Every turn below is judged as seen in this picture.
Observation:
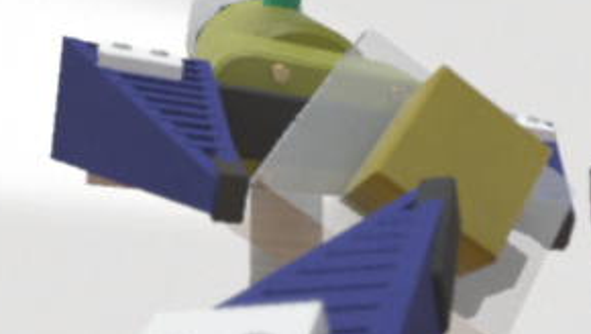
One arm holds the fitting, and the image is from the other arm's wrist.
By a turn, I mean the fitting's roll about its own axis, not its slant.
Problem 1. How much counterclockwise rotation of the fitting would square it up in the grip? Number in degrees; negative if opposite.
31
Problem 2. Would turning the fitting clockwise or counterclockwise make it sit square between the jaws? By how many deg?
31° counterclockwise
